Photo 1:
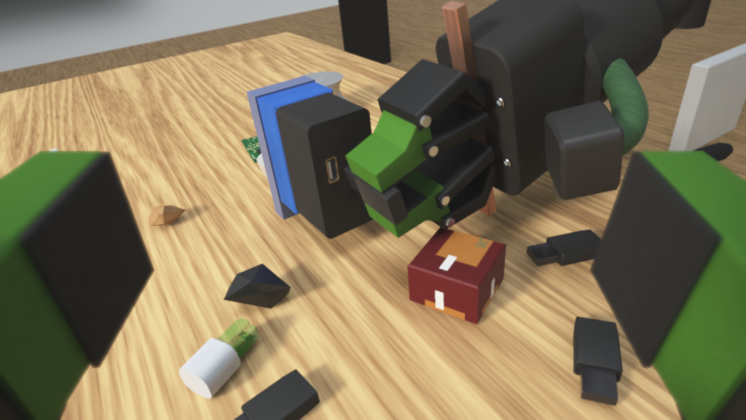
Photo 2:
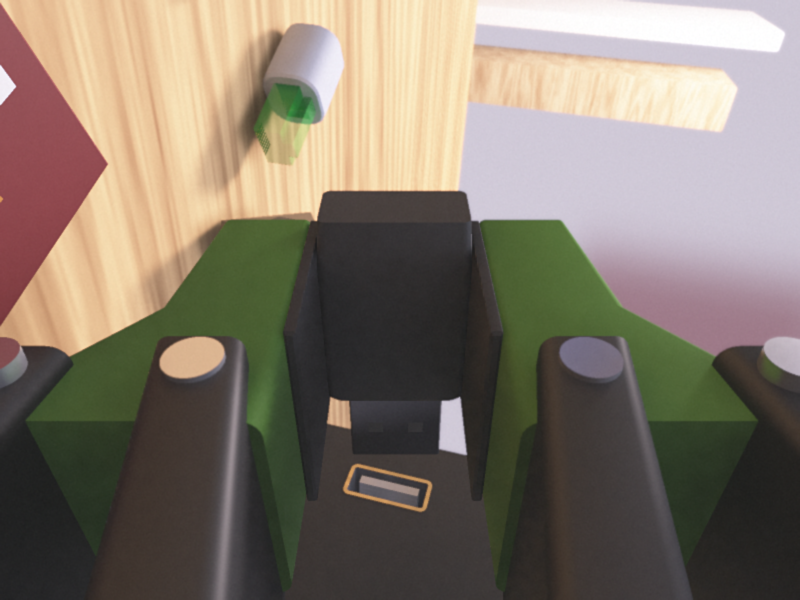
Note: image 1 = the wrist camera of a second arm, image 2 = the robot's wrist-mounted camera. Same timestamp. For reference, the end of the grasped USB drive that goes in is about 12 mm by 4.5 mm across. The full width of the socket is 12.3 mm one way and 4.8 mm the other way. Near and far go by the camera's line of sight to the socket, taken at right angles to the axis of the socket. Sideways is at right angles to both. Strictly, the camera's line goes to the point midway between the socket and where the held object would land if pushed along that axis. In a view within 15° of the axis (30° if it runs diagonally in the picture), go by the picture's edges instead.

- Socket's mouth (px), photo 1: (332, 170)
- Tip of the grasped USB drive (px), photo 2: (395, 442)
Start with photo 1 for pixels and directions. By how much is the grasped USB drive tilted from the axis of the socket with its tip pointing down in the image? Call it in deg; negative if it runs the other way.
-1
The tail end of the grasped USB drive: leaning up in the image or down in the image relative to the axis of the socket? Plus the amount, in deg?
Down, 1°
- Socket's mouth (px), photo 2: (387, 487)
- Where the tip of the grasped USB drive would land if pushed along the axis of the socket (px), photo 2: (393, 502)
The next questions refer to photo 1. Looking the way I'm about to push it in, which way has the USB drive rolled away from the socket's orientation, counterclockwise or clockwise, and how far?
Counterclockwise, 15°.
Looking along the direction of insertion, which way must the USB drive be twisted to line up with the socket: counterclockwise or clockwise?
clockwise
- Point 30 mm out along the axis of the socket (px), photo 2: (393, 342)
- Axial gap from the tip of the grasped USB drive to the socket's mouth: 14 mm
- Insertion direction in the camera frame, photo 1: [-0.57, -0.40, 0.72]
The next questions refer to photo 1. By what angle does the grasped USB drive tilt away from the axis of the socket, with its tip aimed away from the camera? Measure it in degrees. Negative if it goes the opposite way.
-2
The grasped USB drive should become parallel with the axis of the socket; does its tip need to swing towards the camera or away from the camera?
Away
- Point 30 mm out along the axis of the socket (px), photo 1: (365, 192)
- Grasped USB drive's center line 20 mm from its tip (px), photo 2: (395, 332)
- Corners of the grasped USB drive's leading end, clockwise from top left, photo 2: (354, 430), (437, 430), (439, 455), (352, 455)
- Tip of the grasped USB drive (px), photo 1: (351, 175)
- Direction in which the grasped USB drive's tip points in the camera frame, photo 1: [-0.57, -0.43, 0.70]
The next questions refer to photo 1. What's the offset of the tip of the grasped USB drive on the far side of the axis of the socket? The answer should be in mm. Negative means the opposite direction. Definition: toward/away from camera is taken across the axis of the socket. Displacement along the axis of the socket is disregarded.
+1
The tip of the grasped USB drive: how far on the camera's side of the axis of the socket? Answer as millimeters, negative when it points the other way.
-1
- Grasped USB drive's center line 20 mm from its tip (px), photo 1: (374, 192)
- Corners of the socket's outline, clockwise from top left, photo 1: (326, 160), (334, 157), (338, 179), (330, 182)
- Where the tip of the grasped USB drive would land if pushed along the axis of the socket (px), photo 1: (336, 165)
